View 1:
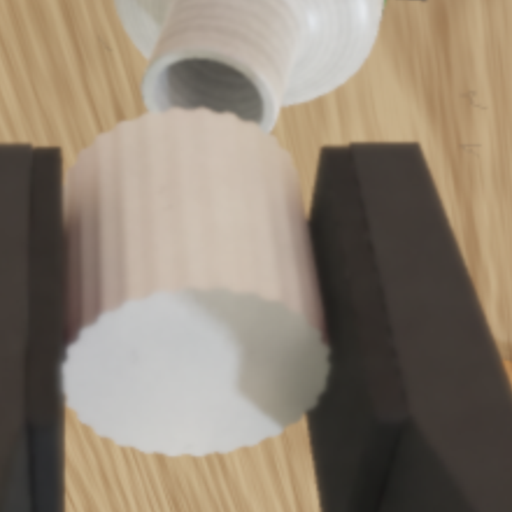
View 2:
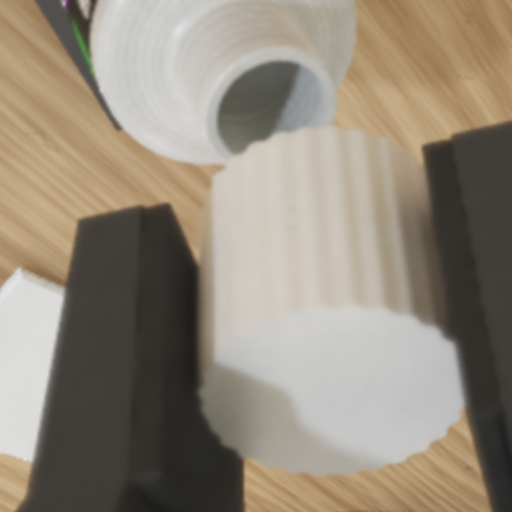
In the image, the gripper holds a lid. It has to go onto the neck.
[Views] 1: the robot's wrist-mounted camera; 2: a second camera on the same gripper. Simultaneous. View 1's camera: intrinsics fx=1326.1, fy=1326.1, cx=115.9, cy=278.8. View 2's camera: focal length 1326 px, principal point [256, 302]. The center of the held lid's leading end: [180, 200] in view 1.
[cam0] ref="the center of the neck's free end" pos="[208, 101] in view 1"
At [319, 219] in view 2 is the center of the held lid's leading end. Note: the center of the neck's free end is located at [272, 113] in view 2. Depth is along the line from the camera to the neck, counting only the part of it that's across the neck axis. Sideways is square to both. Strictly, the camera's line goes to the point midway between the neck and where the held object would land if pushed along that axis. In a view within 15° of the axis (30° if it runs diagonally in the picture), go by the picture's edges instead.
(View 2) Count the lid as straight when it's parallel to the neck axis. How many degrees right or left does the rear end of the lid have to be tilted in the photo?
18.2° right.
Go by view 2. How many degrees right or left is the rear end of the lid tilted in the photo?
18.2° left.
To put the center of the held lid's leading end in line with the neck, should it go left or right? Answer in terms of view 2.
Right
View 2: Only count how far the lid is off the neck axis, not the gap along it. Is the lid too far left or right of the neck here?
left
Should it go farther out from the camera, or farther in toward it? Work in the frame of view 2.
Farther in toward the camera, 2.1 mm.
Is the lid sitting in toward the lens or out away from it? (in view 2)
out
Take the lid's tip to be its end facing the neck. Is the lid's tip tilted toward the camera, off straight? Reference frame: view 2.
Yes.
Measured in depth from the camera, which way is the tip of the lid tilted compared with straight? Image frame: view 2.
Toward the camera
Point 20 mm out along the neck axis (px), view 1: [153, 256]
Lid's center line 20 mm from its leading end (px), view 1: [195, 377]
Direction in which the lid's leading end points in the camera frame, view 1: [-0.03, -0.73, 0.68]
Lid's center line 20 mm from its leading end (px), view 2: [334, 396]
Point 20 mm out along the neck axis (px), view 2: [343, 224]
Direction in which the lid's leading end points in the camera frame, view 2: [-0.03, -0.73, 0.68]
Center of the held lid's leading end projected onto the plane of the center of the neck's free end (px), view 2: [269, 136]
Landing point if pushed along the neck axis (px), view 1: [220, 86]
